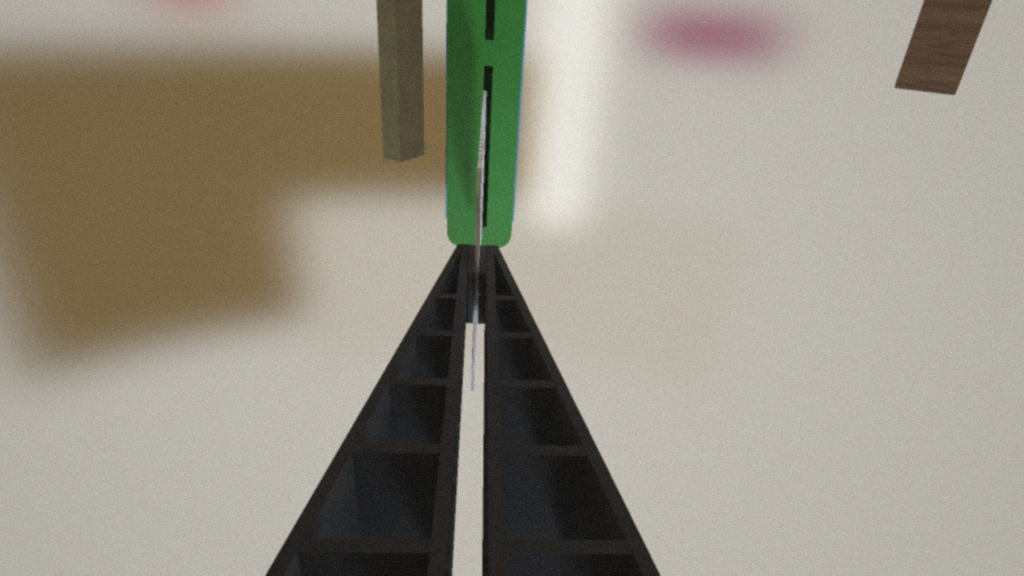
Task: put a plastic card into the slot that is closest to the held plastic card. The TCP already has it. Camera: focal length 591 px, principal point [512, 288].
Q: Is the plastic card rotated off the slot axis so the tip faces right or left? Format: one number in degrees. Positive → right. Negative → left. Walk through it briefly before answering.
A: Tip at [482, 172]
50 mm back along its center line: [479, 227]
If it were straight, that would be at [480, 227]
The difference has a component of 1.3 px left
At about 3.73 px/mm, that's 1.3 / 3.73 = 0.3 mm
Its back end leans asin(0.3 / 50) = 0° that way
So: 0
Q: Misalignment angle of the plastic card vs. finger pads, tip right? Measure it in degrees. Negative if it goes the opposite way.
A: +1
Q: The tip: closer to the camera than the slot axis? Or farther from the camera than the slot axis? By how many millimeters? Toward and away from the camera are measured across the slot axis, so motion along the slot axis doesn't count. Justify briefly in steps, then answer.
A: Tip at [482, 172], slot at [485, 151]
Gap along the axis ≈ 4.4 mm
Pushed straight in, it lands at [482, 168]
Its miss has a component of 17.0 px farther from the camera
Scale that way ≈ 2.83 px/mm
Offset = 17.0 / 2.83 = 6.0 mm
So: 6.0 mm farther
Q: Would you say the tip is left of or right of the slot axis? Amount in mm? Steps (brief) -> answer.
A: Tip at [482, 172], slot at [485, 151]
Gap along the axis ≈ 4.4 mm
Pushed straight in, it lands at [482, 168]
Its miss has a component of 2.7 px left
Scale that way ≈ 2.88 px/mm
Offset = 2.7 / 2.88 = 0.9 mm
So: 0.9 mm left
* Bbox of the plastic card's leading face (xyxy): [478, 95, 486, 240]
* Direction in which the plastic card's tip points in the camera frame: [-0.03, -0.47, 0.88]
